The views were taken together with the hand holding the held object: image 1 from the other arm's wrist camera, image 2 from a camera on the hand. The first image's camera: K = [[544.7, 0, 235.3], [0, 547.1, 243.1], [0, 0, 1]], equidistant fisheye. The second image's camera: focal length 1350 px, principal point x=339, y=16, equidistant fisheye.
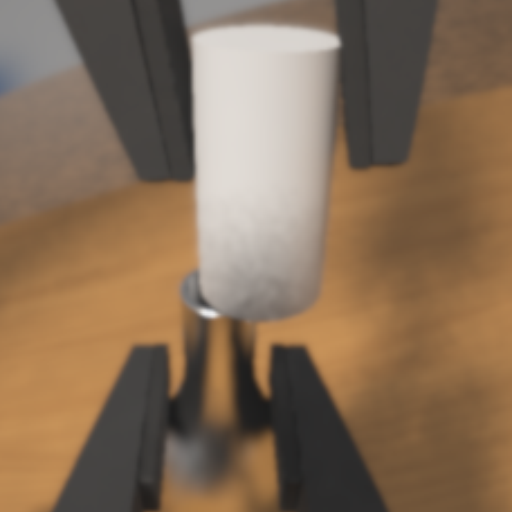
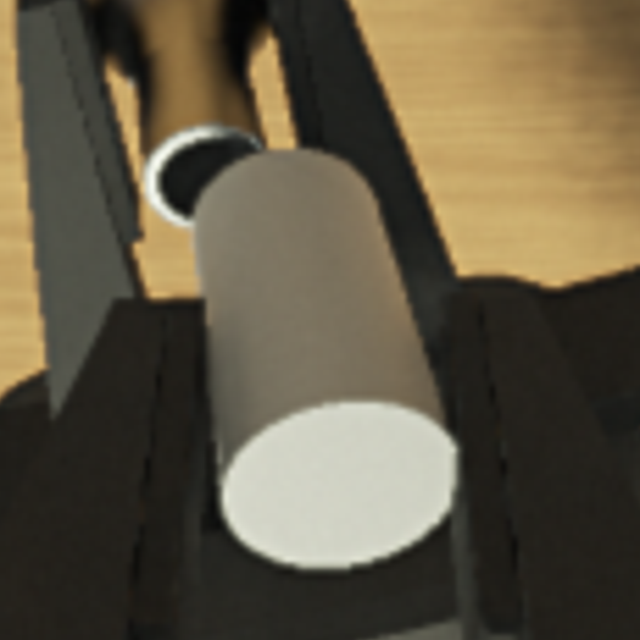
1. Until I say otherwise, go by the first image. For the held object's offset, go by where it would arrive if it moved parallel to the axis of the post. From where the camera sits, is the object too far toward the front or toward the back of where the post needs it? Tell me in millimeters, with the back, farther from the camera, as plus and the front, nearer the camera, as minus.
-3.1 mm

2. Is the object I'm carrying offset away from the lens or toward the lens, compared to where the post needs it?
It's offset toward the lens.

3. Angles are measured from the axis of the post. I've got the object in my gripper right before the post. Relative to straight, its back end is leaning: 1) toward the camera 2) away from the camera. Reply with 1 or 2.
2

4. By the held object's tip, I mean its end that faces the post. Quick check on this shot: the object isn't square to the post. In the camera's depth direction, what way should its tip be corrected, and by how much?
Away from the camera, 3.4°

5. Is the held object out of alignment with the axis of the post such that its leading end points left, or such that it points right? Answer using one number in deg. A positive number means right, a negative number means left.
1.2

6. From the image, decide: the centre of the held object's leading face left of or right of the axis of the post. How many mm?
right, 5.0 mm

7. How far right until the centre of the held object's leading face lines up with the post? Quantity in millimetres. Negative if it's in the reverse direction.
-5.0

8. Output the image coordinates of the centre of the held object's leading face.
x=261, y=285

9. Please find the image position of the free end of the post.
x=219, y=287

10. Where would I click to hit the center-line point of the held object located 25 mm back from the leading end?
x=267, y=69

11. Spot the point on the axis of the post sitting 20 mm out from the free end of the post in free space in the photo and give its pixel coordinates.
x=220, y=137

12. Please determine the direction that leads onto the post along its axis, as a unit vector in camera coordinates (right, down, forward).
[-0.02, 0.82, 0.57]

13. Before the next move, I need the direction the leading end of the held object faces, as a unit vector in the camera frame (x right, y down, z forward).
[0.00, 0.85, 0.52]

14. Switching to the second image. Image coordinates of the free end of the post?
x=209, y=180

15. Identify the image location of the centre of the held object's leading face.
x=284, y=225

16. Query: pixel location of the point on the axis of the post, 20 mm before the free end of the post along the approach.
x=241, y=359

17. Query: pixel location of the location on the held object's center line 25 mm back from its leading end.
x=334, y=452

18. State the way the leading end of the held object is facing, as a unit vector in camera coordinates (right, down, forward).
[-0.15, -0.43, 0.89]

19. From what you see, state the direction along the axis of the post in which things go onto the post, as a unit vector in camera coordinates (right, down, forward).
[-0.18, -0.48, 0.86]

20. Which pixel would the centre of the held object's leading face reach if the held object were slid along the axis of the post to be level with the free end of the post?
x=278, y=201

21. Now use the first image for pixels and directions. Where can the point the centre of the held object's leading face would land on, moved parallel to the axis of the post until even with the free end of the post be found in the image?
x=260, y=305

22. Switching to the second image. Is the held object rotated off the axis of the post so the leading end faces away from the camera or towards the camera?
away
